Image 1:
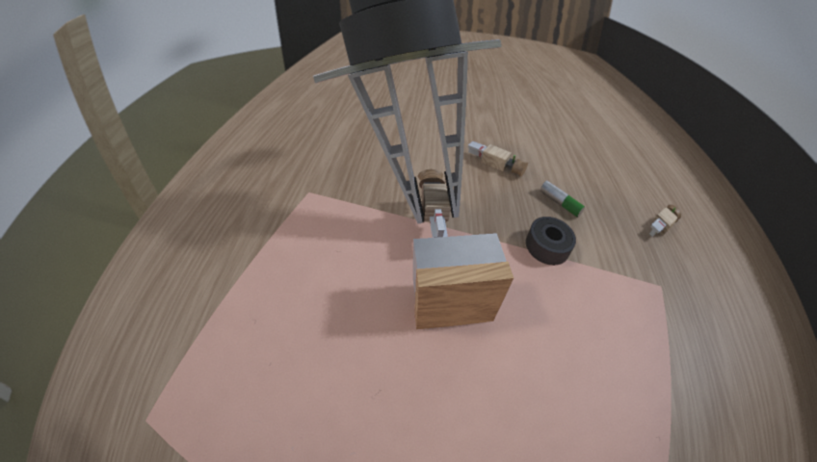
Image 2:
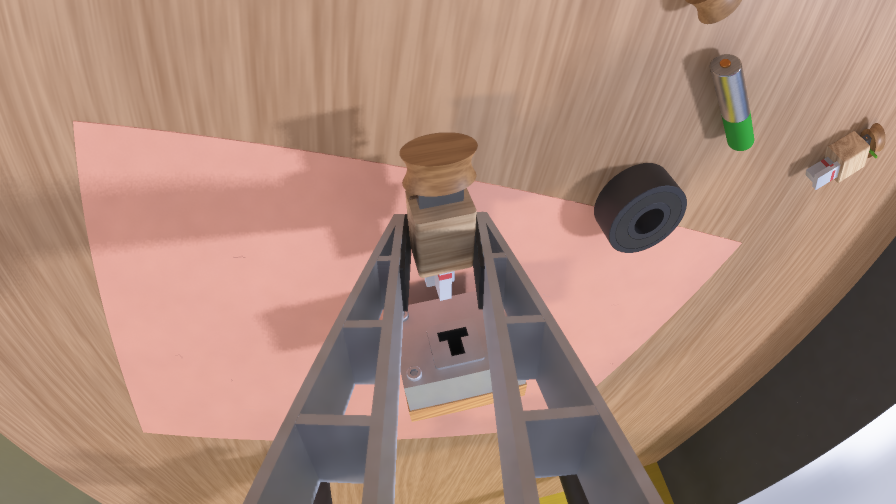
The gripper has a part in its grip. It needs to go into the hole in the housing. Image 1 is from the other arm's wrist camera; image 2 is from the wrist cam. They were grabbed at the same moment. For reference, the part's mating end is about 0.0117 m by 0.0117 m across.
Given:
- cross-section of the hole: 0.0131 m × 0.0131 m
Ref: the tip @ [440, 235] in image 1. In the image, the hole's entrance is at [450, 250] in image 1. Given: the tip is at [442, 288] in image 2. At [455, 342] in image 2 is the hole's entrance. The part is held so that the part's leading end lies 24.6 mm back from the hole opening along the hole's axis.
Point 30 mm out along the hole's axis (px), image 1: [443, 219]
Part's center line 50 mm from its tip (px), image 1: [433, 190]
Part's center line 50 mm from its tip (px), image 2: [440, 198]
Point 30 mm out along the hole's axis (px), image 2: [452, 301]
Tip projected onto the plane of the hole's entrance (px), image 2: [444, 322]
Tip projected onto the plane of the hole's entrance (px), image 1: [446, 260]
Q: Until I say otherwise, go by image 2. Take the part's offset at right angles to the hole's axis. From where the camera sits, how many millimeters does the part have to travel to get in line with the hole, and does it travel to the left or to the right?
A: 4 mm, to the right
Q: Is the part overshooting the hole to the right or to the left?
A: left
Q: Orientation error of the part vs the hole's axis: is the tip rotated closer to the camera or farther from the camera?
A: Farther
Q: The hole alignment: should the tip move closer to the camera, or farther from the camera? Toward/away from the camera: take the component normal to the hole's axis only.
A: Closer
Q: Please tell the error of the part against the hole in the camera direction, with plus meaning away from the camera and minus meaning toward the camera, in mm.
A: +11 mm
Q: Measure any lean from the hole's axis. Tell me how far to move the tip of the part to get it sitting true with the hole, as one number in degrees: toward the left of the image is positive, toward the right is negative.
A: -2°
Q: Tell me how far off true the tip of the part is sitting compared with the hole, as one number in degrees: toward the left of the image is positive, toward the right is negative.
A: 2°
